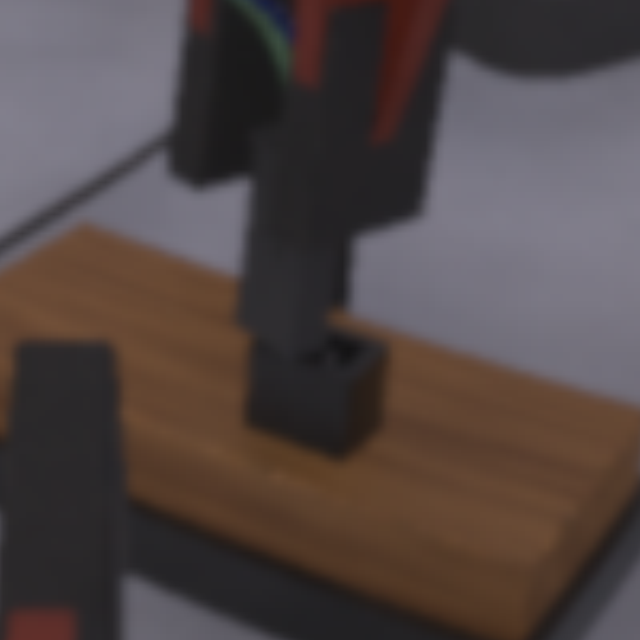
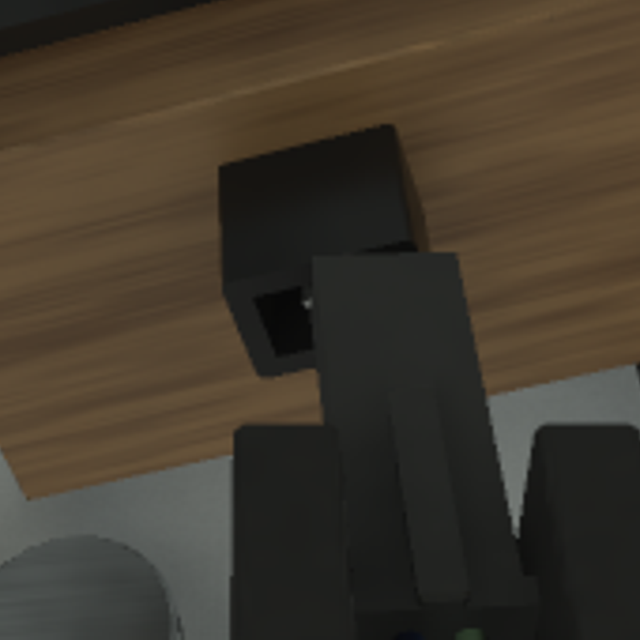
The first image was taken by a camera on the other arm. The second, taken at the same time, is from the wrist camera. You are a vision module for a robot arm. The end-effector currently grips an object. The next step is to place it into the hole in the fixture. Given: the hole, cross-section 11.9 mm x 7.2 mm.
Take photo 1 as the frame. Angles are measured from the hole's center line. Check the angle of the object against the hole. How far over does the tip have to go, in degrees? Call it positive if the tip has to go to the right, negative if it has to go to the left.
+3.0°

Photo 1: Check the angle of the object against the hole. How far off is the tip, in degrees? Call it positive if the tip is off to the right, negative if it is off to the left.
-3.0°

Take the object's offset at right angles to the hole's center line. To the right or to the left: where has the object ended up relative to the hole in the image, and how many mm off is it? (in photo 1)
To the left, 6 mm

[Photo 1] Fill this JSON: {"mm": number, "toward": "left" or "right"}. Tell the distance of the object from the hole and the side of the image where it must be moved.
{"mm": 6, "toward": "right"}

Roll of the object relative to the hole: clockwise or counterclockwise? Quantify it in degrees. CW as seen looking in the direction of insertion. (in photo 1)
17.3° clockwise

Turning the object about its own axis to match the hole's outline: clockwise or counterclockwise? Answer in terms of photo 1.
Counterclockwise
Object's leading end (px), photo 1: [278, 338]
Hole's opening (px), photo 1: [320, 343]
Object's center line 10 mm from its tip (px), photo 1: [287, 272]
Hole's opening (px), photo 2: [334, 311]
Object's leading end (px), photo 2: [381, 278]
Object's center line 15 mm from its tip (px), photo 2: [408, 447]
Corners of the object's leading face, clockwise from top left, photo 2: [312, 253], [455, 248], [448, 303], [309, 308]
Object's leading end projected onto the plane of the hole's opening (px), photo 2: [381, 273]
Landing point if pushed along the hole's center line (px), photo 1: [278, 341]
